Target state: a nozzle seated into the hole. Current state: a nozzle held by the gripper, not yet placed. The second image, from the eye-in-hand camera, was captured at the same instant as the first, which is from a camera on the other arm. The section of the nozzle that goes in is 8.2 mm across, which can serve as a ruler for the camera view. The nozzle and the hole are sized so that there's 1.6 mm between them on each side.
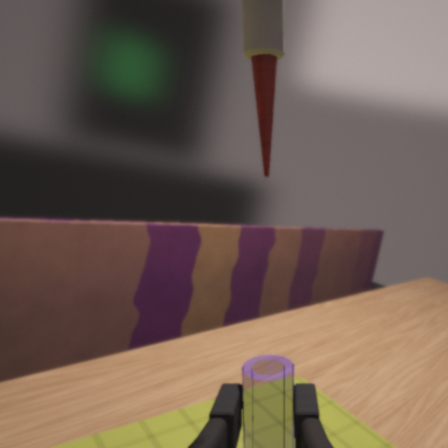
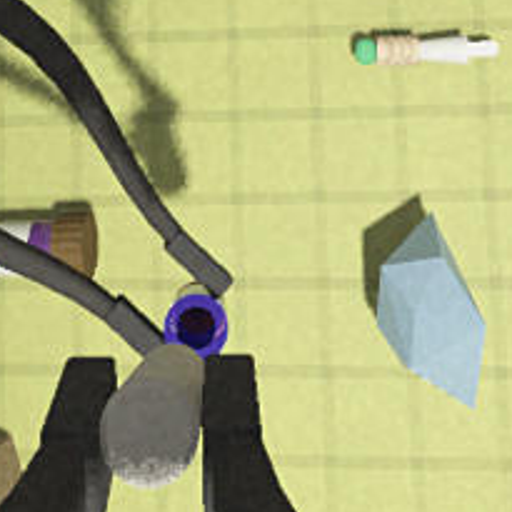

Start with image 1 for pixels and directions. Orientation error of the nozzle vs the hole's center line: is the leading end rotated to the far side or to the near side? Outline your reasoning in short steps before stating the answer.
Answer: Leading end at [266, 176]
50 mm back along its center line: [263, 10]
If it were straight, that would be at [265, 12]
The difference has a component of 2.6 px to the near side
At about 1.39 px/mm, that's 2.6 / 1.39 = 1.9 mm
Its tail end leans asin(1.9 / 50) = 2° that way, so its leading end points to the far side
Answer: far side
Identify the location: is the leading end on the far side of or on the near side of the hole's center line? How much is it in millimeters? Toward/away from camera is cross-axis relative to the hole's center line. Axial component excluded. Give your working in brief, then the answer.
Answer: Leading end at [266, 176], hole at [268, 366]
Gap along the axis ≈ 65.3 mm
Pushed straight in, it lands at [268, 369]
Its miss has a component of 2.8 px to the near side
Scale that way ≈ 1.45 px/mm
Offset = 2.8 / 1.45 = 1.9 mm
Answer: near side, 1.9 mm
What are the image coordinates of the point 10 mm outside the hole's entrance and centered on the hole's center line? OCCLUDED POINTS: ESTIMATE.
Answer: [268, 339]
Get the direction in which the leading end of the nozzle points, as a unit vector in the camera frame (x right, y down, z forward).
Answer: [0.01, 0.99, 0.15]
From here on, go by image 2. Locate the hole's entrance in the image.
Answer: [196, 328]
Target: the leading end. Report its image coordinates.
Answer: [183, 358]
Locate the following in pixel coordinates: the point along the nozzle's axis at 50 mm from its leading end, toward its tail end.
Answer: [167, 393]
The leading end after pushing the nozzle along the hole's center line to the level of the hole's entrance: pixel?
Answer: [190, 323]
